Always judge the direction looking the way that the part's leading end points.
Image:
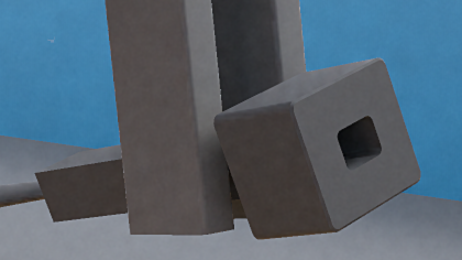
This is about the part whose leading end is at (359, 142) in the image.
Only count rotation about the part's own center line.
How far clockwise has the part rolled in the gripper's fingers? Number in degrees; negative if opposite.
15
